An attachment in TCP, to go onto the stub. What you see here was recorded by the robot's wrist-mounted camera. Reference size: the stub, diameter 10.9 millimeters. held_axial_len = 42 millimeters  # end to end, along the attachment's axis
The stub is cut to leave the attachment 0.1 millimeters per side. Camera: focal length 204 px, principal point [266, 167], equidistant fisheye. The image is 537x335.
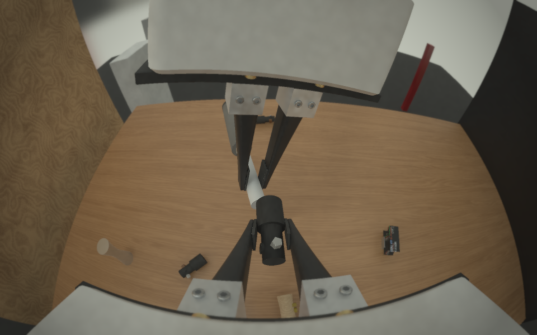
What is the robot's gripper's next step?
Tilt the attachment's tail end 11.9° to the right and 2.3° away from the viewer, pivoting on its leading end. Move the attachment 6.8 mm to the left and 1.1 mm away from the viewer. Then guide it straight on.
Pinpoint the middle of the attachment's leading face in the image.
[269, 203]
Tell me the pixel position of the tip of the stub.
[258, 204]
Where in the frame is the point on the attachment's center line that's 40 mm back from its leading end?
[273, 258]
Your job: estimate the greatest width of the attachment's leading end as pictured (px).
26 px
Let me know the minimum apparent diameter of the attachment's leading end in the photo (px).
16 px
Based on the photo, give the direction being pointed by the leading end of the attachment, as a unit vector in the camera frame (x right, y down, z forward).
[-0.06, -0.68, 0.73]
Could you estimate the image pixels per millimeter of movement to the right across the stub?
1.5
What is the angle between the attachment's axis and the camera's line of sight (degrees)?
53.0°
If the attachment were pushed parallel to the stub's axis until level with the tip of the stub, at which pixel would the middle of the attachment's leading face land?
[268, 200]
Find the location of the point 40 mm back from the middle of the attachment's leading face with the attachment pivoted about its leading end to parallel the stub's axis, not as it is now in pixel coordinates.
[288, 256]
